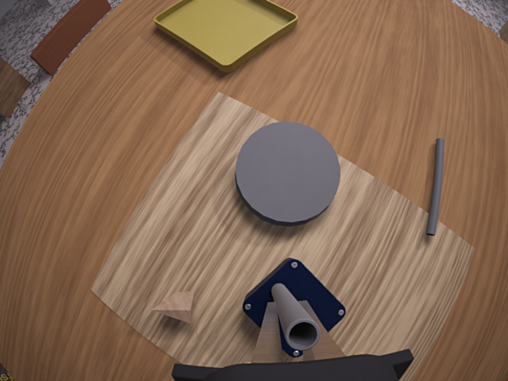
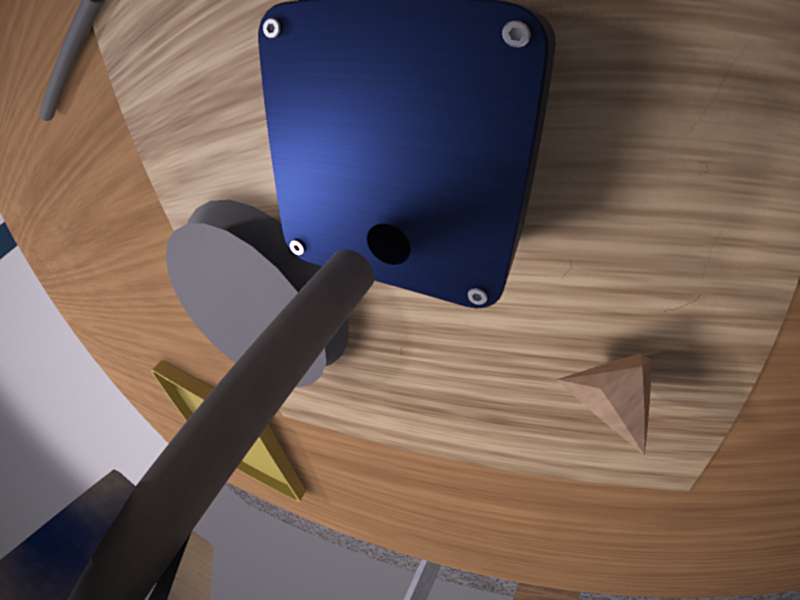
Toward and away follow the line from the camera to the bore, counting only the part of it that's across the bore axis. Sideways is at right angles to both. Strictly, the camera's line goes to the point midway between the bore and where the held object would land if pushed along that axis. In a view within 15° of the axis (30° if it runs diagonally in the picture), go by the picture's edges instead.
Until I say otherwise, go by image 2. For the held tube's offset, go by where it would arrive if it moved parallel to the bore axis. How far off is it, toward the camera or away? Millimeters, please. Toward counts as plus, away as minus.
-4.1 mm

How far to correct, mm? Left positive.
-2.5 mm

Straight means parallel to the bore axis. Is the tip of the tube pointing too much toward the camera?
Yes
